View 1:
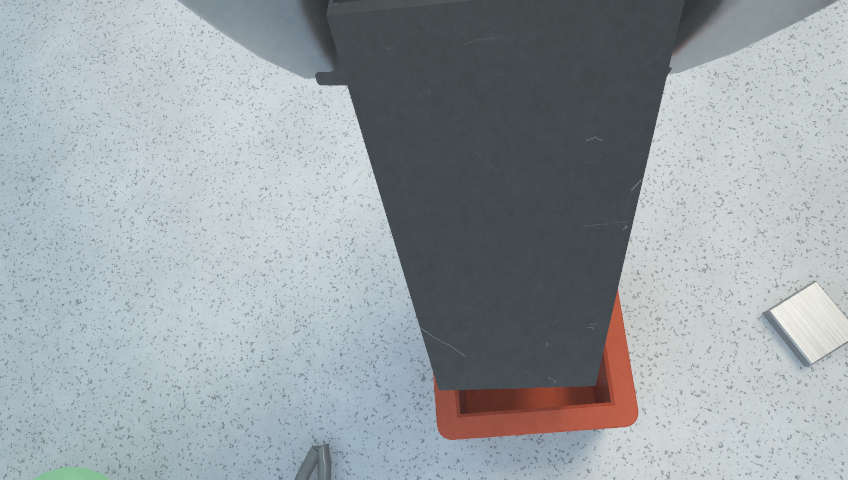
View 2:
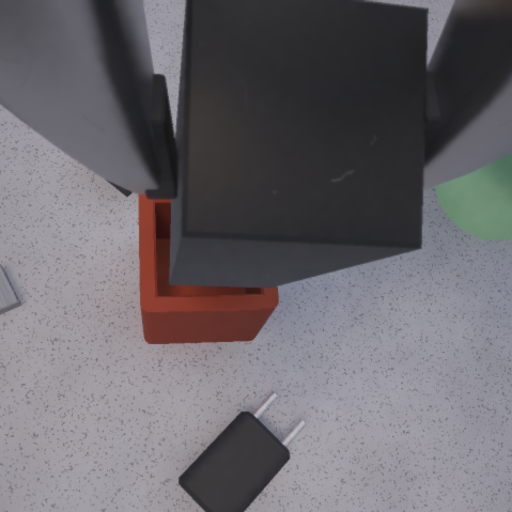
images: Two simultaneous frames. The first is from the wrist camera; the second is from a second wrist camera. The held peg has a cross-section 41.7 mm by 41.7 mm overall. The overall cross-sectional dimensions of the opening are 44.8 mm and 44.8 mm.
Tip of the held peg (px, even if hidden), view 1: (511, 320)
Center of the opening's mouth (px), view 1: (525, 333)
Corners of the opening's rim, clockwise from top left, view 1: (447, 270), (588, 256), (611, 402), (460, 414)
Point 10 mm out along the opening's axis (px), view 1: (526, 328)
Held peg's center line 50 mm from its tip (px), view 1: (507, 215)
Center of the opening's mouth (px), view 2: (207, 246)
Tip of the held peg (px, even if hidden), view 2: (221, 235)
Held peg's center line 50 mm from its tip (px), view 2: (241, 209)
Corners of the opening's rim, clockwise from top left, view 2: (154, 201), (253, 202), (262, 293), (157, 295)
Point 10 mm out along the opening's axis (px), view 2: (209, 235)
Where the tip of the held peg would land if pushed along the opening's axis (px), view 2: (217, 250)
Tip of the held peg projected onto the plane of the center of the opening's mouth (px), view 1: (511, 328)

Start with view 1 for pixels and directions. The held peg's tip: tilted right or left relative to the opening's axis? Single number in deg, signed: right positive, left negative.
1

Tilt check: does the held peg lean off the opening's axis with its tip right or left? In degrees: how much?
Right, 1°

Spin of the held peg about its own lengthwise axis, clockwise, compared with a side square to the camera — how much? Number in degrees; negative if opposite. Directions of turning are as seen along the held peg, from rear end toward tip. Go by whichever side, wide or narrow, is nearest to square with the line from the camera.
-1

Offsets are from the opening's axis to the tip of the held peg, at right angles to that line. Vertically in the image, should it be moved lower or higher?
Lower

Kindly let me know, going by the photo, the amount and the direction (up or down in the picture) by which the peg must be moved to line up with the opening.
Down, 1.7 mm

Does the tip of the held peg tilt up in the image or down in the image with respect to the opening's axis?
Down

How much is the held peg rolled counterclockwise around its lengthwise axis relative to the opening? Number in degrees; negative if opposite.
-3

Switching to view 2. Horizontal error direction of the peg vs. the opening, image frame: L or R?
R

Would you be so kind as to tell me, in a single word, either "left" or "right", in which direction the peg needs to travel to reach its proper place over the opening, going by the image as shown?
left
